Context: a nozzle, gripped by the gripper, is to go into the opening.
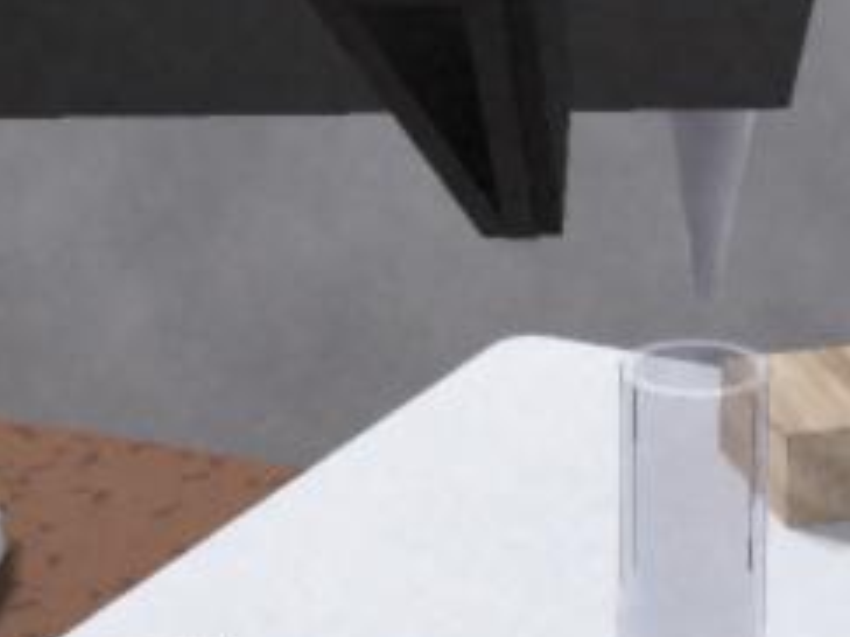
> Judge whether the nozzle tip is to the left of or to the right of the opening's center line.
Right

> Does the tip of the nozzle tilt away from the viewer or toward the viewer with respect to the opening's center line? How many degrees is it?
Away, 1.1°

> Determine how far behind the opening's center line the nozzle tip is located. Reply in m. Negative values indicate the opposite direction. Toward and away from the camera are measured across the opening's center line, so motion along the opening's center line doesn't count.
-0.0005
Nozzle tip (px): (703, 299)
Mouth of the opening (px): (695, 367)
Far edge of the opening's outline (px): (696, 345)
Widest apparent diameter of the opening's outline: 122 px
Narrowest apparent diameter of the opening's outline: 45 px
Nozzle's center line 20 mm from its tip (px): (710, 136)
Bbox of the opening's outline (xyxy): [634, 345, 756, 390]
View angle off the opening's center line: 68.4°
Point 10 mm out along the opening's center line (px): (696, 288)
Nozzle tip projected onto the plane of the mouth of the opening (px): (702, 368)
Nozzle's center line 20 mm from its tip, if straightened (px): (706, 135)
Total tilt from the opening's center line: 1.7°
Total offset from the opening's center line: 0.0009 m
